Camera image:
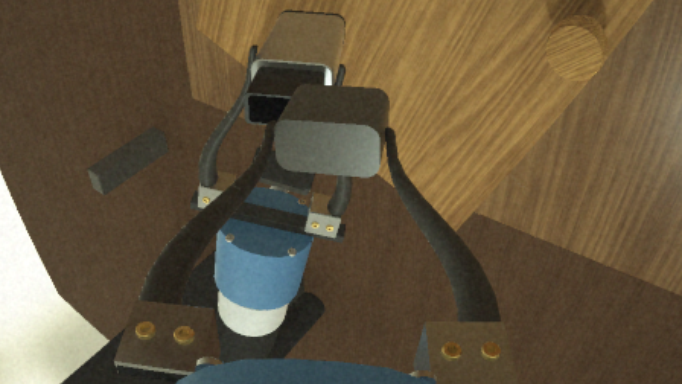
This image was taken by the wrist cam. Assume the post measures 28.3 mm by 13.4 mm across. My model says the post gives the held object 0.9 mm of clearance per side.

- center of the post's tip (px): [280, 111]
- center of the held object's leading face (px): [341, 110]
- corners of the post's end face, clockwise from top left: [243, 92], [318, 99], [317, 130], [244, 123]
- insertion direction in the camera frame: [0.11, -0.55, 0.83]
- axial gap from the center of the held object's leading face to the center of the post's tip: 5 mm
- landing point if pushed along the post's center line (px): [342, 103]

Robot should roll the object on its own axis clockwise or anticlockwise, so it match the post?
clockwise

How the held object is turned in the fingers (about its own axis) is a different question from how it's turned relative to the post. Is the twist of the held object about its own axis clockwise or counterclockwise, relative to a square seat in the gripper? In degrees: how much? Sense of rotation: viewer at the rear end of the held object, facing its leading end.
5° counterclockwise

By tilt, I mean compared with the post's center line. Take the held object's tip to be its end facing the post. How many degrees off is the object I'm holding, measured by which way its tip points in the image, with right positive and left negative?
6°

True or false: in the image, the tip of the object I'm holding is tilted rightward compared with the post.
True

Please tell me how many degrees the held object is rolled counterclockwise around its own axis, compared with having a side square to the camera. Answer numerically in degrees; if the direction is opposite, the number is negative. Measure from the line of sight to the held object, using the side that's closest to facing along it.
21

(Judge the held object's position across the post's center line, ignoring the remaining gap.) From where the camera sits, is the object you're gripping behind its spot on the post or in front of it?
In front

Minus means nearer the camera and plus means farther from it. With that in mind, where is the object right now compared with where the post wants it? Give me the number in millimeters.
-11 mm
